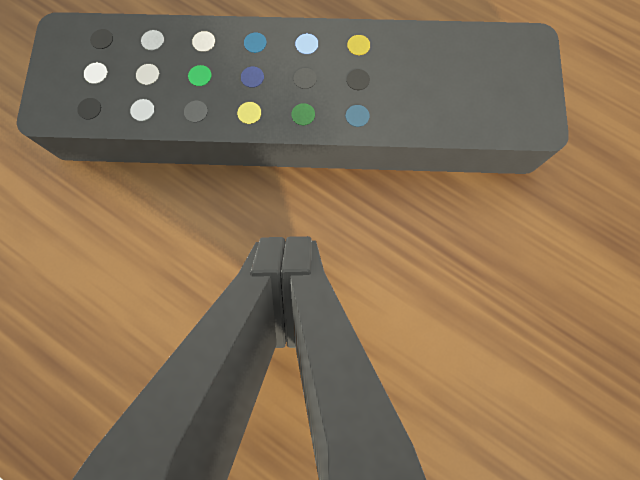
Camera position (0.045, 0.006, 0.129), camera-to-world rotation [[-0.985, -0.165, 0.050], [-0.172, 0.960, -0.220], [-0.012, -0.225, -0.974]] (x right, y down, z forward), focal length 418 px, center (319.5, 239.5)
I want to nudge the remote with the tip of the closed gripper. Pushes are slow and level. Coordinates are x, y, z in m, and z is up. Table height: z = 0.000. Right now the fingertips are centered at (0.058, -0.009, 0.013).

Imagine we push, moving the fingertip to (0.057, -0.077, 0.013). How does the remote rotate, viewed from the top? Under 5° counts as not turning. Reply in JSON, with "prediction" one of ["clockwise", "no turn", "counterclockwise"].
{"prediction": "counterclockwise"}

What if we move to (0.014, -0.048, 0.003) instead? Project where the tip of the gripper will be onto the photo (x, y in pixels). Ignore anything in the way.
(448, 182)

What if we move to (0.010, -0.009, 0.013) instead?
(459, 304)

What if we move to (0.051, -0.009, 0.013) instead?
(312, 277)
